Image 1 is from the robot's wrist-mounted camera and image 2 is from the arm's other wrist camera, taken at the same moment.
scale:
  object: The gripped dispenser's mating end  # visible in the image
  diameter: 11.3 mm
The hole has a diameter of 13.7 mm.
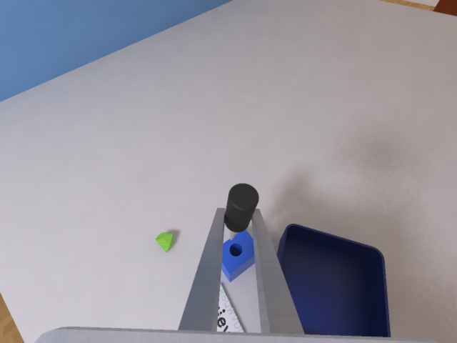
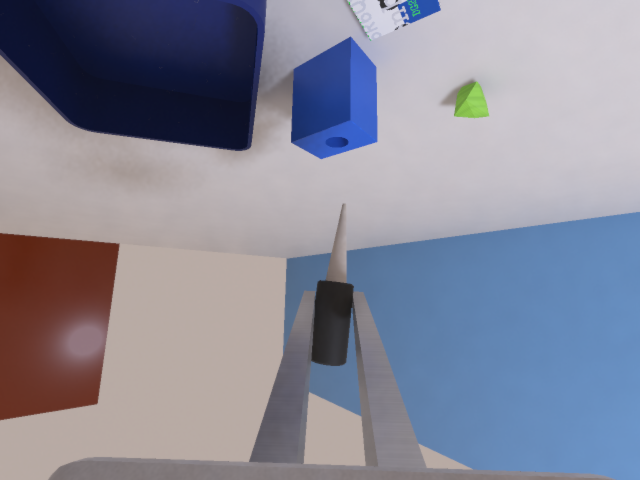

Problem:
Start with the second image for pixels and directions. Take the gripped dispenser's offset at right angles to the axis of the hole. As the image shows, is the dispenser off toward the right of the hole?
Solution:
Yes
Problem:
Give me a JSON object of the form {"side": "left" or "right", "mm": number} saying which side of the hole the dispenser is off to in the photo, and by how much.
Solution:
{"side": "right", "mm": 4.6}
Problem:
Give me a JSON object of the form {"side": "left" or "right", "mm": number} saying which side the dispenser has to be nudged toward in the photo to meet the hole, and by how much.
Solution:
{"side": "left", "mm": 4.6}
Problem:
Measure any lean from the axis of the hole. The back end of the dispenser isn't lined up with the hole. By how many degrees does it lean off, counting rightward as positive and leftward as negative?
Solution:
-6°
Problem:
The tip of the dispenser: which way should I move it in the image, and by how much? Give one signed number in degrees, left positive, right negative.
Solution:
6°
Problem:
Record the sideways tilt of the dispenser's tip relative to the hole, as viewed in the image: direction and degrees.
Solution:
Right, 6°
